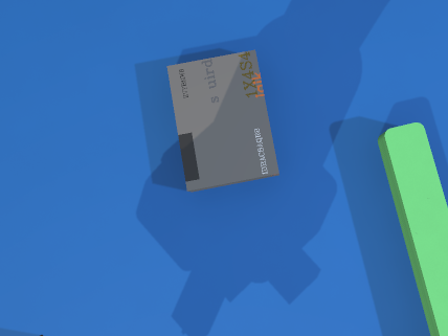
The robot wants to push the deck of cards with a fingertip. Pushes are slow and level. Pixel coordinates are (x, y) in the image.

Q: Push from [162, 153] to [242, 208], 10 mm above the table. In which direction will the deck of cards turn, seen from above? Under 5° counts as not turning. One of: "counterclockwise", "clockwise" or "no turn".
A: counterclockwise

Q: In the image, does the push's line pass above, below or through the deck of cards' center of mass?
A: Below it
